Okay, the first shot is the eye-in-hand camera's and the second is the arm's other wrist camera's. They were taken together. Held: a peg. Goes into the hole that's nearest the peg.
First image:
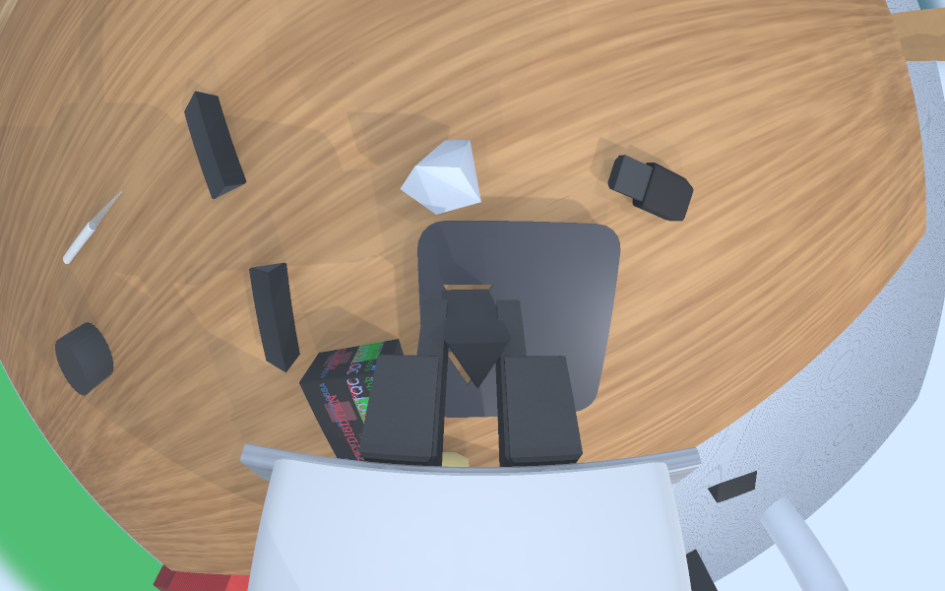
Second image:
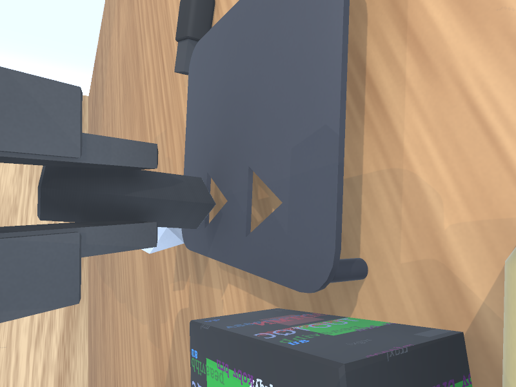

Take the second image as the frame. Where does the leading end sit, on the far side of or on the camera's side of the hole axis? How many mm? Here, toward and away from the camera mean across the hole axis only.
Camera's side, 0.4 mm

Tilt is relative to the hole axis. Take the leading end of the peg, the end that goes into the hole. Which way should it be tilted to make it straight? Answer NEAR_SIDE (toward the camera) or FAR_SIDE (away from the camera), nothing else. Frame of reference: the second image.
FAR_SIDE

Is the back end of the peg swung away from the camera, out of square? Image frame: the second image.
Yes

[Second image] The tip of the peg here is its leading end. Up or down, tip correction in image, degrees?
Up 3°

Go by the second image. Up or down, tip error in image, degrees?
Down 3°

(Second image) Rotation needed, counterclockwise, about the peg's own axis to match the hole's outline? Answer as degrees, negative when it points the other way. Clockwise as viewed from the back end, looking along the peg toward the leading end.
0

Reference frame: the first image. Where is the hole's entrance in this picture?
[467, 298]

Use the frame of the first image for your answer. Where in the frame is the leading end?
[465, 301]

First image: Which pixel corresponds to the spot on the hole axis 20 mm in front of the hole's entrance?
[469, 317]

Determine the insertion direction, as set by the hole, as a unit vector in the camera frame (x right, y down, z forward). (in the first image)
[-0.04, -0.34, 0.94]

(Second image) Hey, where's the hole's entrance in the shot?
[212, 200]

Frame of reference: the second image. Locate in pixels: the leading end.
[206, 203]

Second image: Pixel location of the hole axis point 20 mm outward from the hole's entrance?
[155, 198]

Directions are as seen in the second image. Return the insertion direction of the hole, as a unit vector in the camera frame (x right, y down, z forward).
[0.86, 0.05, 0.51]

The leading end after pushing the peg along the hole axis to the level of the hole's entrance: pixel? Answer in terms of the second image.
[212, 203]

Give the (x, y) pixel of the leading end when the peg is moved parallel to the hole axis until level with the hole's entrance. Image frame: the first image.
[464, 299]
